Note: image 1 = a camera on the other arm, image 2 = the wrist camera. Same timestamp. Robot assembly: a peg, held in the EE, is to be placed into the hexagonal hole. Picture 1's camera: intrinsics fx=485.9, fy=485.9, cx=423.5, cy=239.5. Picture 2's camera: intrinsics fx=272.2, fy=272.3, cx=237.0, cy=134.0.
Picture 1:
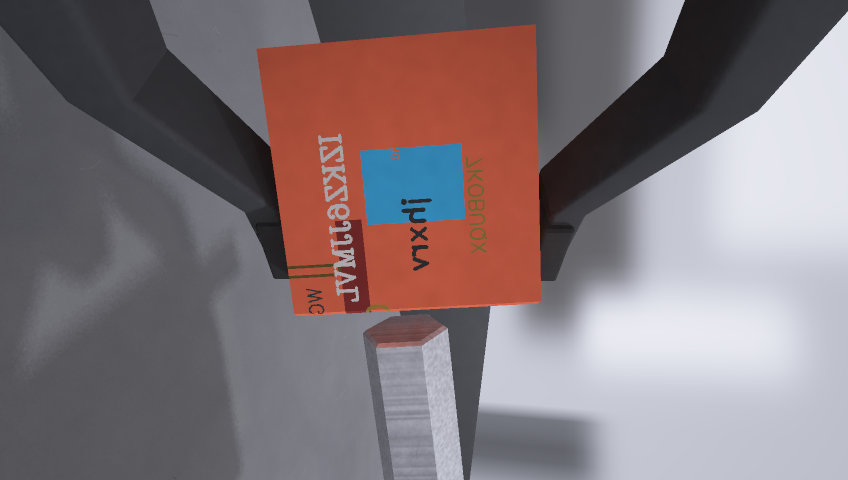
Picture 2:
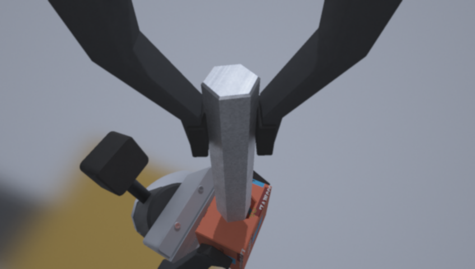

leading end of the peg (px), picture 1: (404, 327)
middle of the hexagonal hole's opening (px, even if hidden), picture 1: (433, 284)
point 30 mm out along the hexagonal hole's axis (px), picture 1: (442, 409)
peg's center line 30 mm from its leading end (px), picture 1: (419, 448)
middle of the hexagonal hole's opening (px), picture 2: (237, 203)
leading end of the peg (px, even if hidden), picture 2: (233, 207)
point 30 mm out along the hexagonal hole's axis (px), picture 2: (237, 179)
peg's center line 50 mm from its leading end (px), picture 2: (232, 154)
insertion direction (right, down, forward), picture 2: [0.00, 0.62, 0.78]
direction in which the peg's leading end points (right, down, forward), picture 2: [0.00, 0.66, 0.76]
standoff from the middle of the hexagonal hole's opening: 10.1 mm
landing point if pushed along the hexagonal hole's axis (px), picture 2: (233, 214)
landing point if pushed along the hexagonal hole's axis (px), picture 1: (400, 284)

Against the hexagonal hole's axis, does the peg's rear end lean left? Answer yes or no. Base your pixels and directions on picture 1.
no

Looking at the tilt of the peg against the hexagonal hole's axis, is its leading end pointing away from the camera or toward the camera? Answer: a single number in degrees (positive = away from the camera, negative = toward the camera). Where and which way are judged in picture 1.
1.3

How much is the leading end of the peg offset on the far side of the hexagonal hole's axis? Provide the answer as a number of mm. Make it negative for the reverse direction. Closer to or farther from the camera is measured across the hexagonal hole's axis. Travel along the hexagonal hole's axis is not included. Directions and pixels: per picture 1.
1.5

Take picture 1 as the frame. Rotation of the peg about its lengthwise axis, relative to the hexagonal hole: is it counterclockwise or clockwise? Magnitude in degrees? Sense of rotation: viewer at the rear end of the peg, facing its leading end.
counterclockwise, 3.6 degrees
